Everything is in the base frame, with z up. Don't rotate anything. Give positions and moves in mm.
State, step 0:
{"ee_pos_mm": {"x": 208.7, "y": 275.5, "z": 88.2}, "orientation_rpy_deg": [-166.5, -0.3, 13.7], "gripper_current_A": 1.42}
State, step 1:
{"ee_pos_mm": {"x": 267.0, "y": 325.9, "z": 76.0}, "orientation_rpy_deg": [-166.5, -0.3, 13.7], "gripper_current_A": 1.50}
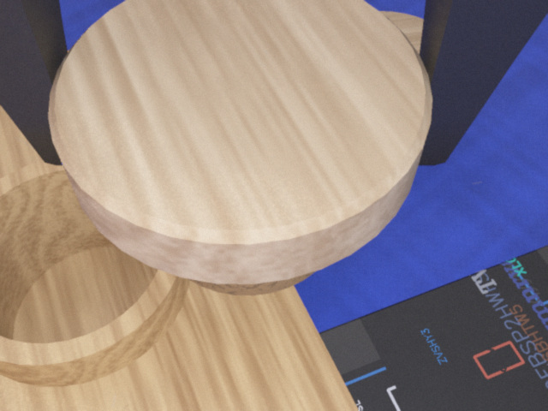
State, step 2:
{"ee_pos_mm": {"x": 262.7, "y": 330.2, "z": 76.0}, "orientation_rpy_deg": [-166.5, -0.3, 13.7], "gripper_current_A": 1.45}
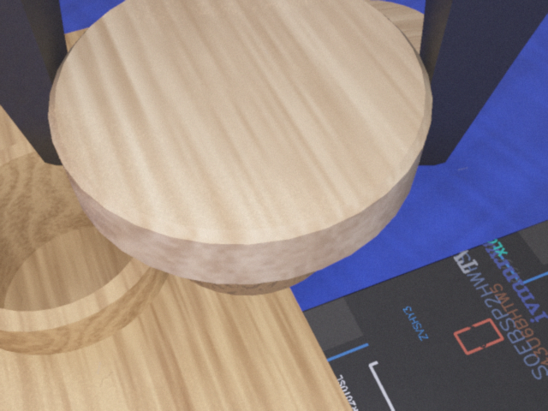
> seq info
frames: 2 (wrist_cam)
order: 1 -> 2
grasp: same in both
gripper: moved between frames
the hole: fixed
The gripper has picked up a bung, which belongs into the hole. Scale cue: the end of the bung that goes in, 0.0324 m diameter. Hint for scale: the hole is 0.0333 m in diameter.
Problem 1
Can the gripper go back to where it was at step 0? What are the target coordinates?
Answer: {"x": 208.7, "y": 275.5, "z": 88.2}
